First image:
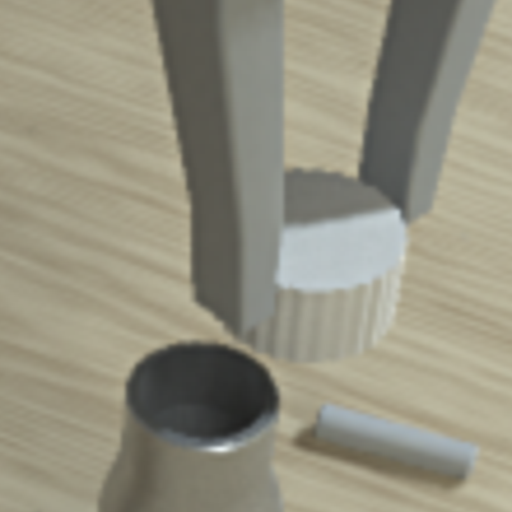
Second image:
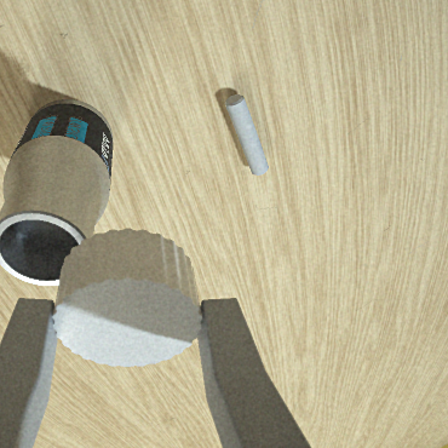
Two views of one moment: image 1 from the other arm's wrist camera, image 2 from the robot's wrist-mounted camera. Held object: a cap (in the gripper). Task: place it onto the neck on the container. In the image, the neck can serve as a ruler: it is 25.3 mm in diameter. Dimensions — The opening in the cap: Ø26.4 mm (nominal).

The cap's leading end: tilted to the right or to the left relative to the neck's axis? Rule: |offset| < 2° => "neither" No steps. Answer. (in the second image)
neither
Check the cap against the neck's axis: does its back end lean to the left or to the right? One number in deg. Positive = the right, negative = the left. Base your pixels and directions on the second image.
0
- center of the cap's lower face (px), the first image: (302, 300)
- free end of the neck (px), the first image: (203, 392)
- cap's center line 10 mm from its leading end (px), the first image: (308, 250)
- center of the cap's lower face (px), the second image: (127, 279)
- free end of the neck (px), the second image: (39, 252)
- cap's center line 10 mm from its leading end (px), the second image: (127, 313)
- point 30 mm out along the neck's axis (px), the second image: (15, 356)
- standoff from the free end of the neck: 7.4 mm
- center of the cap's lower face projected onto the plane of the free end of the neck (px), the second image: (127, 257)
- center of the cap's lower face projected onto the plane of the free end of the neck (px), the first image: (297, 336)
